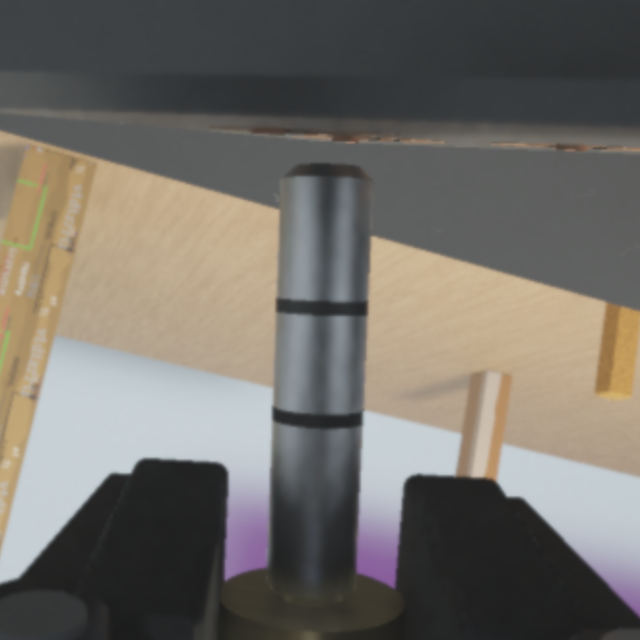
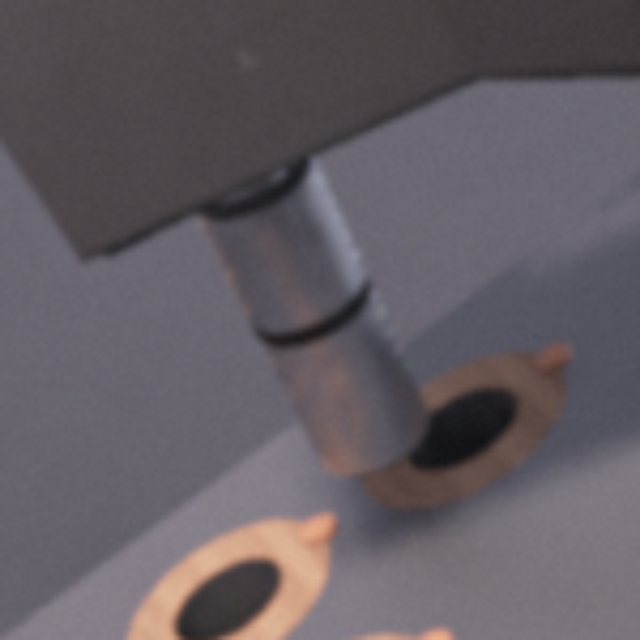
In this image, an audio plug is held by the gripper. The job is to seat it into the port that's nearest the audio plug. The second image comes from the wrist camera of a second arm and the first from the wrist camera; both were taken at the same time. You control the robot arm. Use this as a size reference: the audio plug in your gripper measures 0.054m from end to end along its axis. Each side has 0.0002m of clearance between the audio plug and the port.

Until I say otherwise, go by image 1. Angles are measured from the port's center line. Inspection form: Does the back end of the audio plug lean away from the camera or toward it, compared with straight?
The back end leans 6° toward the camera.
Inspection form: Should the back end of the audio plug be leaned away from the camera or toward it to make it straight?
The back end should be leaned 6° away from the camera.
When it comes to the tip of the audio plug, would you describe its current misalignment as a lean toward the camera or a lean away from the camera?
Away
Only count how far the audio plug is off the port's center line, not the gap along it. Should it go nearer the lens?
Yes
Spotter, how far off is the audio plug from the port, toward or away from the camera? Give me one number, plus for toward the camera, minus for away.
-4 mm
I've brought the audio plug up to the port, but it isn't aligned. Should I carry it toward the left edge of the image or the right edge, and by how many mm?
The left edge, 2 mm
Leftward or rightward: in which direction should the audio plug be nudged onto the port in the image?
Leftward
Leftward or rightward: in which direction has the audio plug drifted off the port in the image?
Rightward
